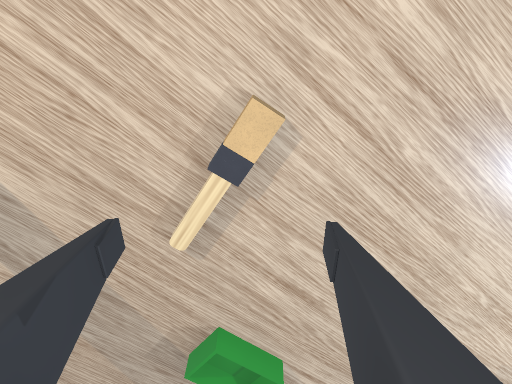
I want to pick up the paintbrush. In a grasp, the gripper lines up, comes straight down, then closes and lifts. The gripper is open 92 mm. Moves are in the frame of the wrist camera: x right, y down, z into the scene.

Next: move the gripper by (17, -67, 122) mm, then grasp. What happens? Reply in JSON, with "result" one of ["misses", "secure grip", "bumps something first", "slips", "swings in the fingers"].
{"result": "secure grip"}

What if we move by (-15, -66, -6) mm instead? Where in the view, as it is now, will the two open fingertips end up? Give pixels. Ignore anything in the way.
(83, 84) and (293, 85)

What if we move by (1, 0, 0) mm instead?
(123, 232) and (325, 235)

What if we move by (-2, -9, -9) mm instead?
(109, 214) and (323, 217)
